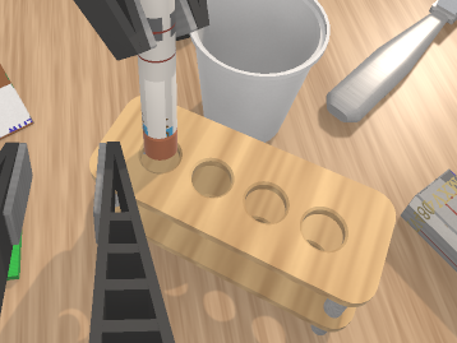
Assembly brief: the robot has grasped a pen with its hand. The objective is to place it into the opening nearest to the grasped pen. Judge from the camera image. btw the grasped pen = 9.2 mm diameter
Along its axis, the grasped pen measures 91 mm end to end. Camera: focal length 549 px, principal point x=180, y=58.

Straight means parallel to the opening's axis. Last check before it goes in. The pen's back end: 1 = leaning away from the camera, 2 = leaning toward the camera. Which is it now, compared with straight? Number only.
1

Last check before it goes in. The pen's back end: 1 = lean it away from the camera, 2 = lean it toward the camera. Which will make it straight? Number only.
2

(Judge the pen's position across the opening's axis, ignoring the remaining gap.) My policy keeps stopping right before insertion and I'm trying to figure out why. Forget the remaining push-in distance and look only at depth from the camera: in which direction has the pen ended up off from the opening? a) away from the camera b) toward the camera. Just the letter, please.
a
